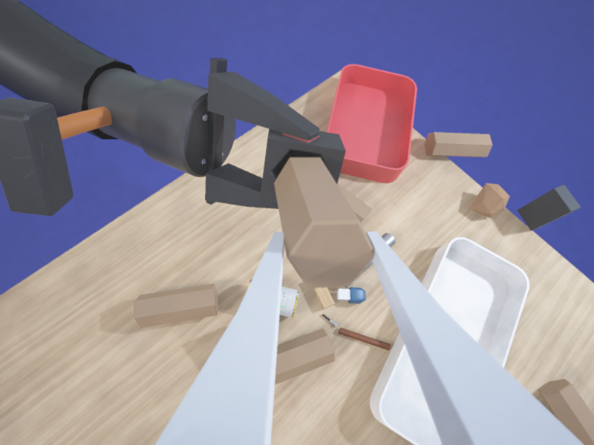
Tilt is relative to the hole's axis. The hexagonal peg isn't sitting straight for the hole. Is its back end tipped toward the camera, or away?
Toward
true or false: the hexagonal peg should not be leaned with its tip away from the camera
true
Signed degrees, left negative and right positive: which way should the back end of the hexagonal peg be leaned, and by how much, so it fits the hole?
-6°
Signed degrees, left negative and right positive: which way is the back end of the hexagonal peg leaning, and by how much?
+6°
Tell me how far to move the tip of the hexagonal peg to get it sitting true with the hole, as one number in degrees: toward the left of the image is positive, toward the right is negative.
-6°
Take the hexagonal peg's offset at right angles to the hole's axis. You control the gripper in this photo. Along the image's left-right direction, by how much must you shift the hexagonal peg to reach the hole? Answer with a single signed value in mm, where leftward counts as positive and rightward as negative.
+1.4 mm
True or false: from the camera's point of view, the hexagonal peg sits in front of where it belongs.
False
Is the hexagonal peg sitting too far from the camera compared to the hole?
Yes
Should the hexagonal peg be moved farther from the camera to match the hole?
No
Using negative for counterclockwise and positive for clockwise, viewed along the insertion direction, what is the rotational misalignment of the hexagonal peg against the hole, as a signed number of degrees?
-7°
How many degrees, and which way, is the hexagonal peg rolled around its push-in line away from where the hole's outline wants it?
7° counterclockwise.
